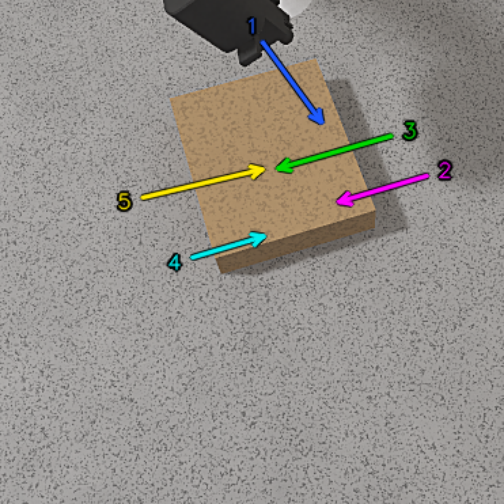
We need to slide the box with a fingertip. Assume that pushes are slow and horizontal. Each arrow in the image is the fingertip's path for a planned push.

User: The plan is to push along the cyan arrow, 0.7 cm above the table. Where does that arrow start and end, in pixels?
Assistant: From (192, 257) to (263, 236)

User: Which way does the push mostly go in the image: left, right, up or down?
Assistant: right

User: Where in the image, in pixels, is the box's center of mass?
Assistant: (270, 162)

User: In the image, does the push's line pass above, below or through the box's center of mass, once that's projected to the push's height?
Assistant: Below it

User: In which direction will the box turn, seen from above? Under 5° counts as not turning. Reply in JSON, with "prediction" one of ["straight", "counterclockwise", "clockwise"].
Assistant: {"prediction": "counterclockwise"}
